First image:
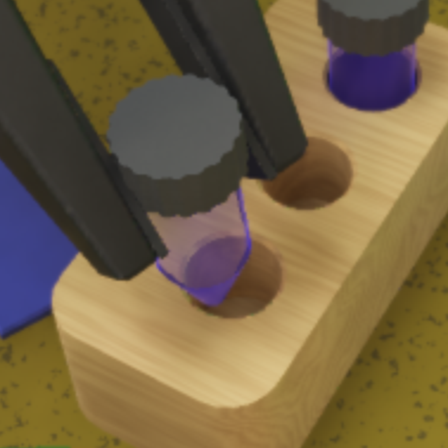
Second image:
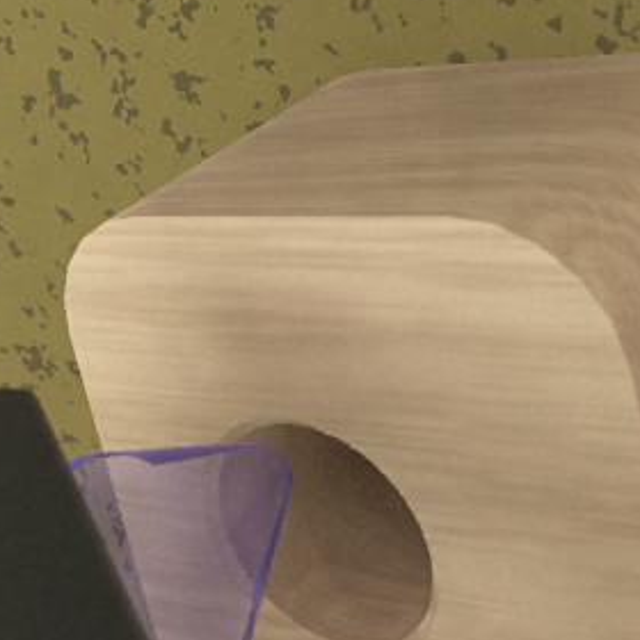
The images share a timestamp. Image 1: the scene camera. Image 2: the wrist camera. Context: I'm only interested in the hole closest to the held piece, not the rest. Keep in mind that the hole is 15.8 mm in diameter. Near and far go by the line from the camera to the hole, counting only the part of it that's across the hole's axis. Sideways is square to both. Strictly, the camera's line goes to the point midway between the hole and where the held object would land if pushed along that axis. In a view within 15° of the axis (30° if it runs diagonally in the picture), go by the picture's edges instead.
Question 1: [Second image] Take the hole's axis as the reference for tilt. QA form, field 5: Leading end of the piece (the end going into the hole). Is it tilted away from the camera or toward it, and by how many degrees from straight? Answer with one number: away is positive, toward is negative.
3°
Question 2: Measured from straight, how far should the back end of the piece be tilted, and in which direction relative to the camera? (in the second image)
3°, away from the camera
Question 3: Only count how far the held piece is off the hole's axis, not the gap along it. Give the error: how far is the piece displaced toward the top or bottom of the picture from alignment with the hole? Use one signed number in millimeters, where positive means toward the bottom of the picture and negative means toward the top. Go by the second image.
-5 mm
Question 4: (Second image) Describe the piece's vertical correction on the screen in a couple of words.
Move it down
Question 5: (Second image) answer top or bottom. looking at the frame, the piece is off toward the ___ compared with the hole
top
